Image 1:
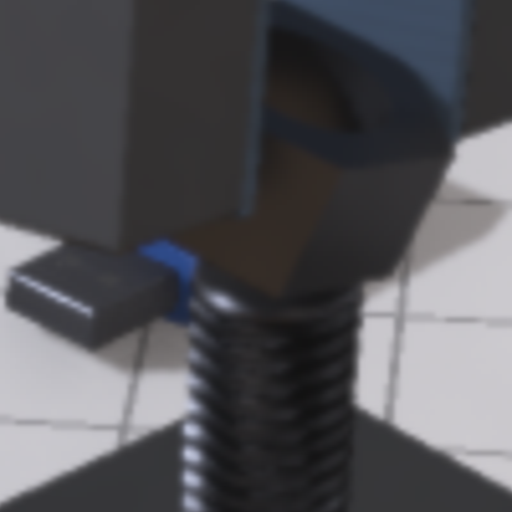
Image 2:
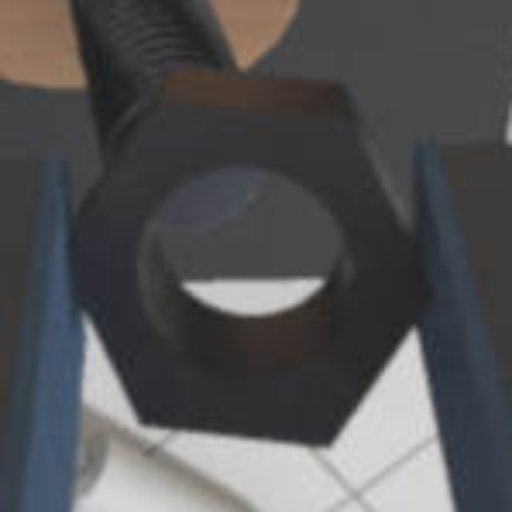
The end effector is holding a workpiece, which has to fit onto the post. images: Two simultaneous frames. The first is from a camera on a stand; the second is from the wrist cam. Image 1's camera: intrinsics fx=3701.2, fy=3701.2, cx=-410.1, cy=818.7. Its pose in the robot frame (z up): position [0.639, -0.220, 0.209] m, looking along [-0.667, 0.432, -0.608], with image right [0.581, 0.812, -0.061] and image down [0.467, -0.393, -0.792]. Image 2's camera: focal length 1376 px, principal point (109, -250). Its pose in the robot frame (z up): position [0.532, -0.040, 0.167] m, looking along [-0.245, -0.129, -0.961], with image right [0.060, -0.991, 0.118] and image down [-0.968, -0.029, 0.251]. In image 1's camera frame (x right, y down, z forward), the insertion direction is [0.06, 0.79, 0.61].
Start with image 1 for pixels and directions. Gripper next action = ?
Tilt the workpiece's back end 21° to the left, pivoting on its leading end. Move the workpiece 3 mm to the right and 2 mm away from the viewer. Then slide it straight on.
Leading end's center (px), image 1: (239, 206)
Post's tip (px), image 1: (278, 270)
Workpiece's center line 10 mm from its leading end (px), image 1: (302, 79)
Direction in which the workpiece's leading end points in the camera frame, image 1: [-0.30, 0.72, 0.63]
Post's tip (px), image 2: (188, 161)
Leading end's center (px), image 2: (248, 218)
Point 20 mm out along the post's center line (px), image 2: (251, 354)
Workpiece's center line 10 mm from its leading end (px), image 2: (244, 273)
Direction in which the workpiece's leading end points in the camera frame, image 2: [0.12, 0.02, 0.99]
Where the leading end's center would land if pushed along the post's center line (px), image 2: (231, 172)
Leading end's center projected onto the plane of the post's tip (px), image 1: (235, 280)
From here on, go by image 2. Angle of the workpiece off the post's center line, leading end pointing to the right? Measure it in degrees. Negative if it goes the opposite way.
8
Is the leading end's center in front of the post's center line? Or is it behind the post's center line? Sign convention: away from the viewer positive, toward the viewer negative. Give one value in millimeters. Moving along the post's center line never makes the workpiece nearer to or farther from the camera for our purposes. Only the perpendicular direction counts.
2
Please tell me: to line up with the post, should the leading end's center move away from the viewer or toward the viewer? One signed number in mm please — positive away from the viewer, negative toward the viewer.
-2
